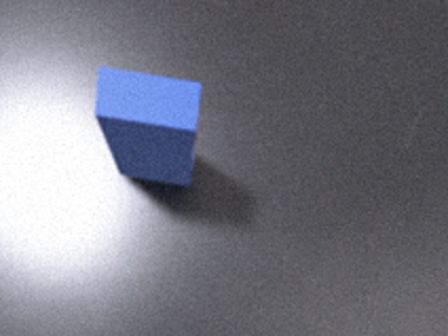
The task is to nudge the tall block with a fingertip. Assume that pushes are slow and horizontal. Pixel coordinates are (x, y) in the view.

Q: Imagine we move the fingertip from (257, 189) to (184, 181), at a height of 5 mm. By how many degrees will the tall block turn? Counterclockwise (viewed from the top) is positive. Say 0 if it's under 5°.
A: -8
